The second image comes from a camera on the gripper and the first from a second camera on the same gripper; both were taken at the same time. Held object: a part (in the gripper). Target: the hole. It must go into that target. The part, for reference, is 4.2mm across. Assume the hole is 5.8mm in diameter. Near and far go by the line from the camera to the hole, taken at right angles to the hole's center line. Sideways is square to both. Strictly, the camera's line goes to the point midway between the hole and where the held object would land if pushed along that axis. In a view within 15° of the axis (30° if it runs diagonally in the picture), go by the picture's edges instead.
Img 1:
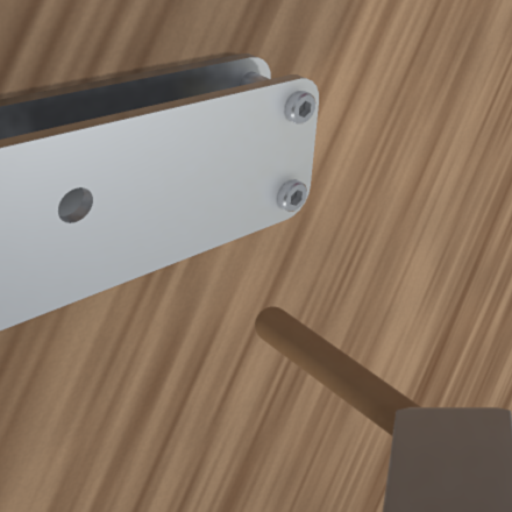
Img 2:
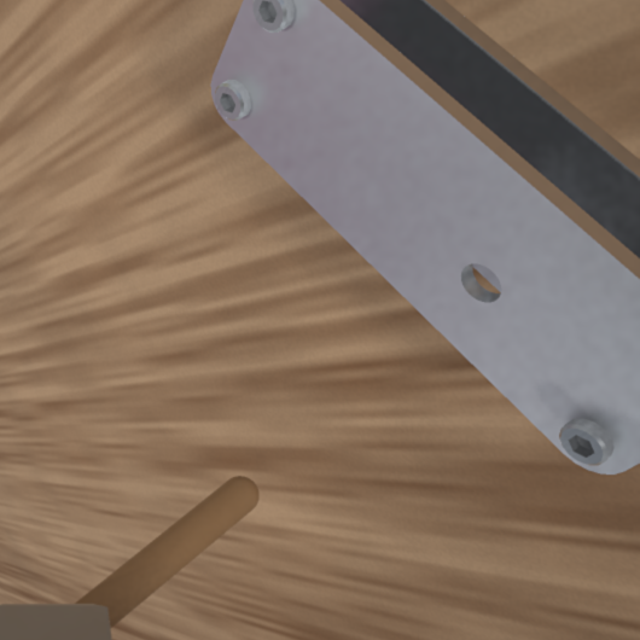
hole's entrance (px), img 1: [75, 205]
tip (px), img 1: [261, 316]
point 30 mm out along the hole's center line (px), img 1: [200, 289]
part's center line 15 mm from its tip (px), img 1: [346, 378]
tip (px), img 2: [252, 484]
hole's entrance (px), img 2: [480, 283]
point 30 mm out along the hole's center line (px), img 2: [332, 398]
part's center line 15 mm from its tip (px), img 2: [160, 560]
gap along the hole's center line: 43.9 mm
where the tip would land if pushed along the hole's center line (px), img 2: [476, 307]
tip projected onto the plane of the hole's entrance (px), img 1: [64, 186]
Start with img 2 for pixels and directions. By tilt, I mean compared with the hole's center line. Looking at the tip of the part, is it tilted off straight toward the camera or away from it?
Away
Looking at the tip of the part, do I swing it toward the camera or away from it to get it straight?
Toward
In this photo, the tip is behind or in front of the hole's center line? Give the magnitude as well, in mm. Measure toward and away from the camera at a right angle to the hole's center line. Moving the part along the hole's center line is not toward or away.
3.6 mm behind
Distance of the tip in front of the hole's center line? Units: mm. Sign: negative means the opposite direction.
-3.6
